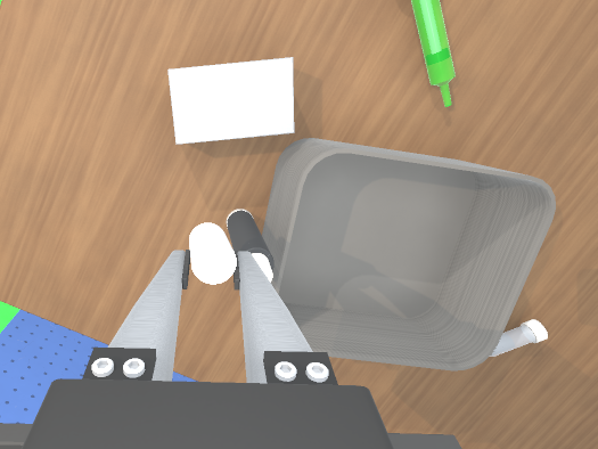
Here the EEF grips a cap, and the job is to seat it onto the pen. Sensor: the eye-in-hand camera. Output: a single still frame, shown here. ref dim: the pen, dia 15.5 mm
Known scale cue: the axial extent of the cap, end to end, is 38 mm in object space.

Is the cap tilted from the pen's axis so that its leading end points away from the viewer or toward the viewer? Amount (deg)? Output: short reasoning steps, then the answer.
Leading end at x=207, y=240
30 mm back along its center line: x=212, y=257
If it were straight, that would be at x=209, y=262
The difference has a component of 4.6 px toward the viewer
At about 2.13 px/mm, that's 4.6 / 2.13 = 2.2 mm
Its rear end leans asin(2.2 / 30) = 4° that way, so its leading end points away from the viewer
Answer: 4° away
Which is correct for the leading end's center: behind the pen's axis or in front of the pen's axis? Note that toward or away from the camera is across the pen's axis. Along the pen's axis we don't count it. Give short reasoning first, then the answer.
Leading end at x=207, y=240, pen at x=263, y=284
Gap along the axis ≈ 1.1 mm
Pushed straight on, it lands at x=207, y=240
Its miss has a component of 56.6 px toward the viewer
Scale that way ≈ 1.78 px/mm
Offset = 56.6 / 1.78 = 31.8 mm
Answer: in front
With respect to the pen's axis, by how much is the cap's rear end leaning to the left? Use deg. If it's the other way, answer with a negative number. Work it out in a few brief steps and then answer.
Leading end at x=207, y=240
30 mm back along its center line: x=212, y=257
If it were straight, that would be at x=209, y=262
The difference has a component of 4.1 px to the right
At about 2.28 px/mm, that's 4.1 / 2.28 = 1.8 mm
Its rear end leans asin(1.8 / 30) = 3° that way, so its leading end points to the left
Answer: -3
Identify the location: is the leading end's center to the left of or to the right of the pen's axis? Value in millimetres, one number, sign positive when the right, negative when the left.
-22.4
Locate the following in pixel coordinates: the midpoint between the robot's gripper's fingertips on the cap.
x=211, y=254
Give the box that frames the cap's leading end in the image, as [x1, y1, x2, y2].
[188, 222, 226, 258]
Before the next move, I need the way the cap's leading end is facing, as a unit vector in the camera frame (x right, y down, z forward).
[-0.06, -0.25, 0.97]
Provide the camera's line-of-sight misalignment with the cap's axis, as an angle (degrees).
14
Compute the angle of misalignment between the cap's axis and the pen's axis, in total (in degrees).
5
